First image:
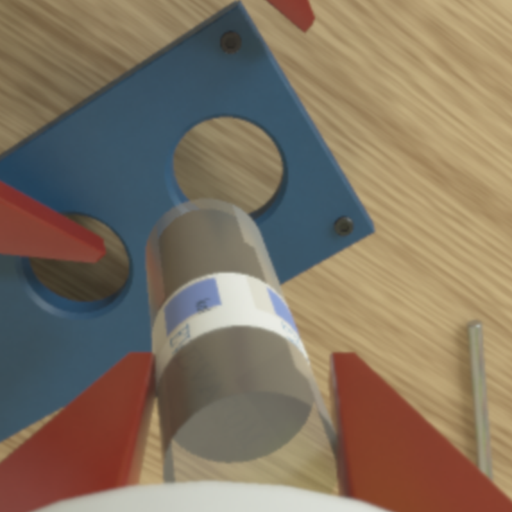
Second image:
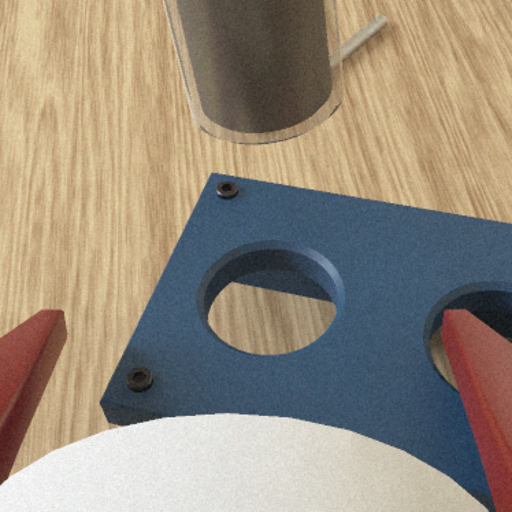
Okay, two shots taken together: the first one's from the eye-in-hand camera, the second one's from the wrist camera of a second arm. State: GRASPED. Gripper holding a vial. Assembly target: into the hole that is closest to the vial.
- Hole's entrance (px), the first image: [226, 175]
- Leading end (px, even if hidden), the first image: [204, 253]
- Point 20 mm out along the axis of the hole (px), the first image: [222, 205]
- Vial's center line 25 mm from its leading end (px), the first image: [217, 312]
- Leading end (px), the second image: [268, 104]
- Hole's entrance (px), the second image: [270, 295]
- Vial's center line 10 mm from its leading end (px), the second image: [257, 38]
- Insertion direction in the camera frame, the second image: [0.04, 0.62, 0.78]
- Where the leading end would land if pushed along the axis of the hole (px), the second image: [279, 300]
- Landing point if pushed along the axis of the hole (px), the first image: [217, 176]
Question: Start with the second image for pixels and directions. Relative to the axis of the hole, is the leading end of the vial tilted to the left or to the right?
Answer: Right
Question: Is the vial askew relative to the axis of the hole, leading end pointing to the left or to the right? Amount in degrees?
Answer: 5° right
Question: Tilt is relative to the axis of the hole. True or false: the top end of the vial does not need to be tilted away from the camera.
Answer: True
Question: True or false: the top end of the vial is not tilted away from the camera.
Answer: False
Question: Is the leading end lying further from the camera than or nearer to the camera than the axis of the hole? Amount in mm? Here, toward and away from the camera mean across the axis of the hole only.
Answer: 1 mm nearer
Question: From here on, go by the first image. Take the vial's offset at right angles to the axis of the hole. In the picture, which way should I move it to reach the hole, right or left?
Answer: right
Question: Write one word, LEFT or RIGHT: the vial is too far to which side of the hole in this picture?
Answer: LEFT
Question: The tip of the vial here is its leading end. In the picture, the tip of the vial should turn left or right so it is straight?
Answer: right
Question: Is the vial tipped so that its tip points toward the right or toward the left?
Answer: Its tip points toward the left.
